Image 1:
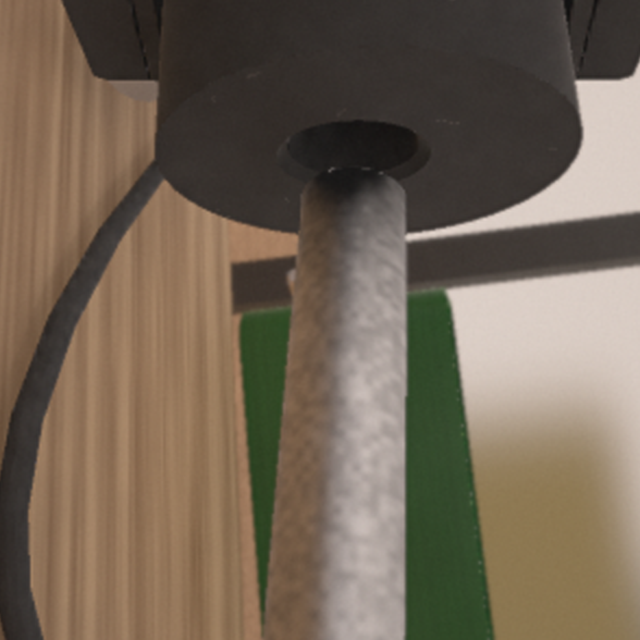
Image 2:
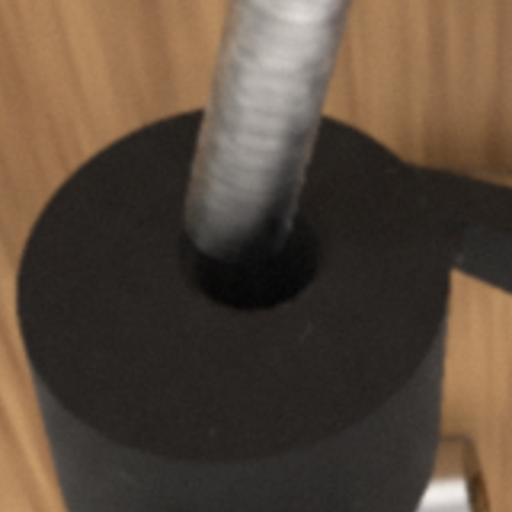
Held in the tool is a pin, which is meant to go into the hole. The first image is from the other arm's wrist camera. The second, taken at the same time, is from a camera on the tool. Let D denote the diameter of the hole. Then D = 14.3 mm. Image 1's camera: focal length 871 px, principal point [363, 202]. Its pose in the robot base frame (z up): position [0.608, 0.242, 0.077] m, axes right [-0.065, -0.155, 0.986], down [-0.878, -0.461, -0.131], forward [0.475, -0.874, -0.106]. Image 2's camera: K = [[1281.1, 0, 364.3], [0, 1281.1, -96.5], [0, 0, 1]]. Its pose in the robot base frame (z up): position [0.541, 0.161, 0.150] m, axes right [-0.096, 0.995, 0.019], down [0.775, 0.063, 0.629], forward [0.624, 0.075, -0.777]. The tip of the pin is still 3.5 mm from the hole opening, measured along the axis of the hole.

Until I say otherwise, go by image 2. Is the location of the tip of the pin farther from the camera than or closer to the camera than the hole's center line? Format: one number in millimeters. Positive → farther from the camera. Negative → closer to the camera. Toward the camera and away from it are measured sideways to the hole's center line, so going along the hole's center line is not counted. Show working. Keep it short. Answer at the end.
Image 2: tip at [235, 224], hole at [254, 248]
Image 1: tip at [354, 193], hole at [353, 157]
Let g be the gap along the axis, d the offset away from image 2's camera, and s the offset to the right in image 2
s ≈ -1.9 mm
In image 2 it looks 2.6 mm out along the axis: 0.62 g + 0.78 d + 0.01 s = 2.6
In image 1 it looks 4.0 mm out along the axis: 0.9 g + 0.11 d - 0.42 s = 4.0
Solving: g = 3.5 mm, d = 0.6 mm
So: 0.6
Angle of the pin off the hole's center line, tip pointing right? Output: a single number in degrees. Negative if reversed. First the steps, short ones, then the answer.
Tip at [235, 224]
20 mm back along its center line: [269, 87]
If it were straight, that would be at [224, 89]
The difference has a component of 44.7 px right
At about 10.35 px/mm, that's 44.7 / 10.35 = 4.3 mm
Its rear end leans asin(4.3 / 20) = 12° that way, so its tip points left
So: -12
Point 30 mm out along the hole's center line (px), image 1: [365, 443]
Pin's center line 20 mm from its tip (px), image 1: [346, 365]
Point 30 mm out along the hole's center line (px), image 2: [240, 42]
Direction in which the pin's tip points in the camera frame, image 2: [-0.22, 0.81, 0.55]
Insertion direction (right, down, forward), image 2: [-0.01, 0.80, 0.60]
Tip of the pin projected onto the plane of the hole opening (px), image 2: [237, 245]
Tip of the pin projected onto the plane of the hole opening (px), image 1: [353, 164]
